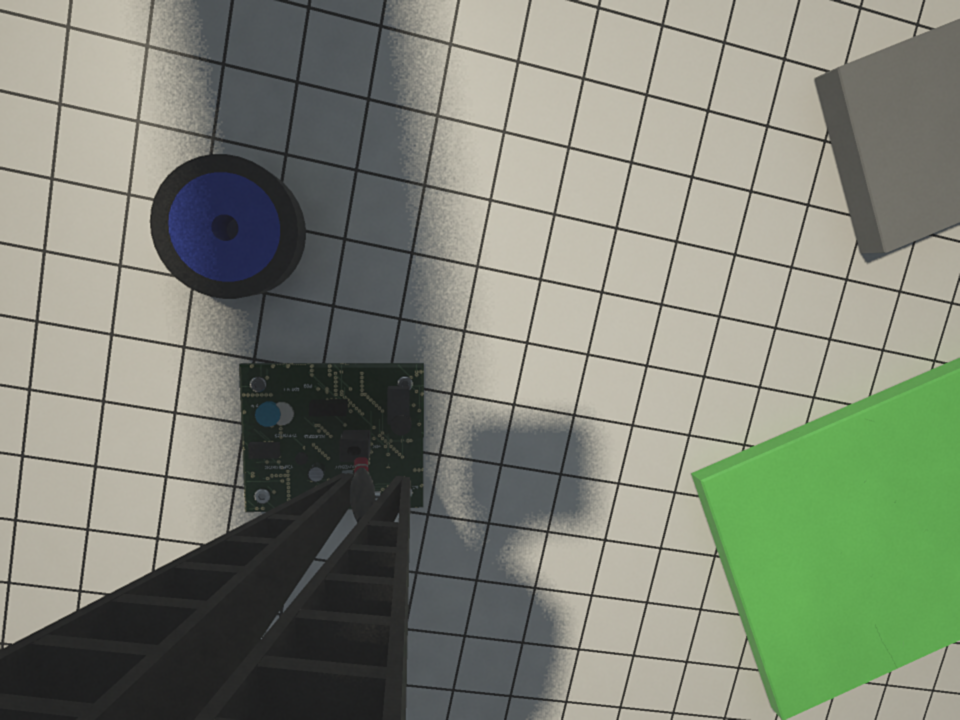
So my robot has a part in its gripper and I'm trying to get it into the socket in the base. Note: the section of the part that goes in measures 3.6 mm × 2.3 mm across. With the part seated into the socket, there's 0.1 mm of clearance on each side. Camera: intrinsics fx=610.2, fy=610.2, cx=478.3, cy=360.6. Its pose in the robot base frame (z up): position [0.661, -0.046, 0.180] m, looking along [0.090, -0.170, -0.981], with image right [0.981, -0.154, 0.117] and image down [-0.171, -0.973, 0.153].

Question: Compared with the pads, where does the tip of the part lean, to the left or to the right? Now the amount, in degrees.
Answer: left, 19°
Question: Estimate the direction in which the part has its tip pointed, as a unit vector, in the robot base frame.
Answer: [-0.08, 0.02, -1.00]
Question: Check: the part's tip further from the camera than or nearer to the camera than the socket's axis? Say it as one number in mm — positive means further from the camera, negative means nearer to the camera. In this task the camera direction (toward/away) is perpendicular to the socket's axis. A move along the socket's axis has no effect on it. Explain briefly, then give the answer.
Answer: Tip at [361, 461], socket at [353, 451]
Gap along the axis ≈ 2.5 mm
Pushed straight in, it lands at [361, 458]
Its miss has a component of 5.7 px further from the camera
Scale that way ≈ 3.5 px/mm
Offset = 5.7 / 3.5 = 1.6 mm
Answer: 1.6
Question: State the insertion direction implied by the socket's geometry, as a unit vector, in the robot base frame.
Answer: [0.00, 0.00, -1.00]
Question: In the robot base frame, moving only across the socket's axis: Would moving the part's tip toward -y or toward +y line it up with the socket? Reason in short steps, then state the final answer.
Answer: Move to the right ≈ -2.6 mm, along [0.91, -0.41, 0.00]
Move further from the camera ≈ -1.6 mm, along [-0.41, -0.91, 0.00]
y: -2.6 × -0.41 + -1.6 × -0.91 = 2.5 mm
Answer: +y
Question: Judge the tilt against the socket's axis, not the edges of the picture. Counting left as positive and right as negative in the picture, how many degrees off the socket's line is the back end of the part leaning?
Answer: -5°
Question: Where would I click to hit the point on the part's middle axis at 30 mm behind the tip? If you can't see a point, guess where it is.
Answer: [363, 503]
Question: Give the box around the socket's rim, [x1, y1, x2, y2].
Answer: [346, 446, 360, 455]
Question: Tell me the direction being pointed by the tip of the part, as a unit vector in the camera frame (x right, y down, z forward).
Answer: [-0.20, -0.16, 0.97]
